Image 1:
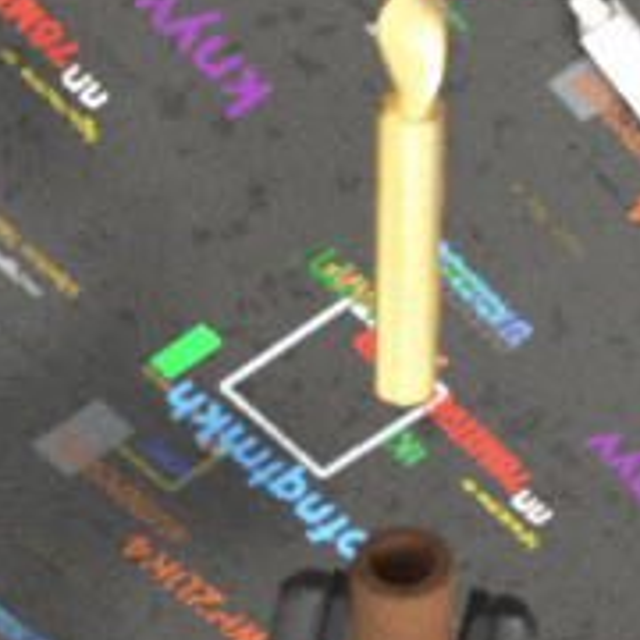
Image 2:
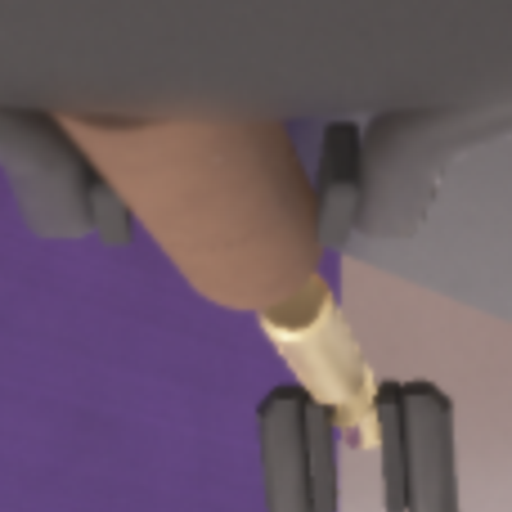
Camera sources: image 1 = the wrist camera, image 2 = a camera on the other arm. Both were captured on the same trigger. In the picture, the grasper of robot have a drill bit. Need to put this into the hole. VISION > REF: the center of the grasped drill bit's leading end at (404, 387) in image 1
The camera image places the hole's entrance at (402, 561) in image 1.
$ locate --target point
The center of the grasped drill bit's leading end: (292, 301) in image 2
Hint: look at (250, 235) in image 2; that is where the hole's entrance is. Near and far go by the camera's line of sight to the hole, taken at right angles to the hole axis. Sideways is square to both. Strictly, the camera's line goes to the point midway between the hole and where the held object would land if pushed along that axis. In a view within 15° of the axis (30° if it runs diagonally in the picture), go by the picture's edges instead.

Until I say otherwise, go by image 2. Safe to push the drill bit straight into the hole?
Yes. It's lined up and straight, so slide it straight in.
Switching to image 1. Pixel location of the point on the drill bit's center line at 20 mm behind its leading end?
(408, 221)
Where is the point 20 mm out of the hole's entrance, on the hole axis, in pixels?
(405, 413)
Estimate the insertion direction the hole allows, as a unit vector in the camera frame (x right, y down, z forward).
[-0.02, 0.91, 0.42]
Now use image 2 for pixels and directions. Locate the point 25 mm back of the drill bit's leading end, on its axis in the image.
(325, 356)
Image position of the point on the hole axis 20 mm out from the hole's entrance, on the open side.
(286, 292)
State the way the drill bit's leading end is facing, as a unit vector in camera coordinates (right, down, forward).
[-0.15, -0.25, -0.96]
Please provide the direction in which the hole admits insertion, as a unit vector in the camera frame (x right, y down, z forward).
[-0.16, -0.25, -0.96]
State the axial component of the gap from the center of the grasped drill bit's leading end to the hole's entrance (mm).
23.3
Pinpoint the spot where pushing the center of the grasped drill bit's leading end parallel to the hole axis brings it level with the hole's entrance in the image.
(252, 236)
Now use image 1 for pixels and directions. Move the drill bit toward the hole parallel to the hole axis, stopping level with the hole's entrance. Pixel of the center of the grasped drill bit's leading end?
(401, 561)
